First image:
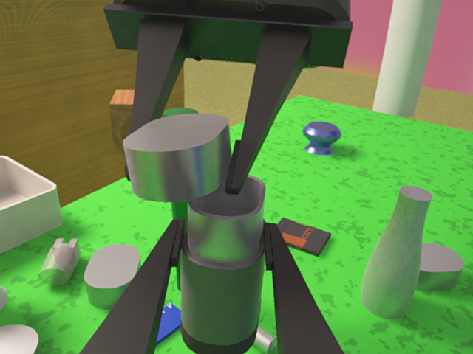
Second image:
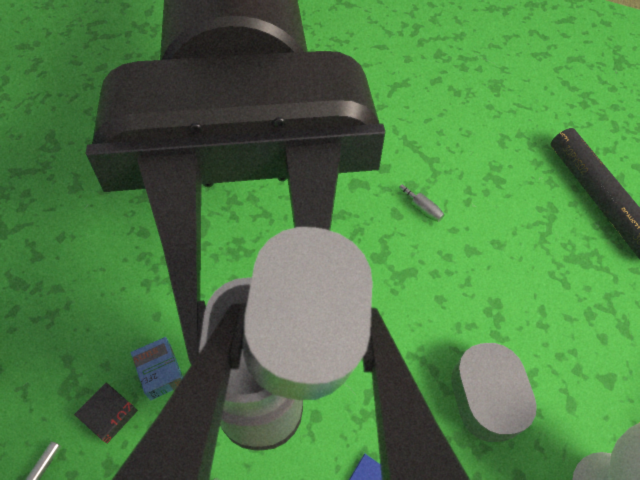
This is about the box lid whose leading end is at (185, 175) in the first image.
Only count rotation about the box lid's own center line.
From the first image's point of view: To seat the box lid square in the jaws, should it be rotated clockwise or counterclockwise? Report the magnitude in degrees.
4.3° counterclockwise
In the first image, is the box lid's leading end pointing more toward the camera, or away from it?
Away
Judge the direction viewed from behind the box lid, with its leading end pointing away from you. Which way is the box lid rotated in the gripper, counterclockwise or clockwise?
Clockwise
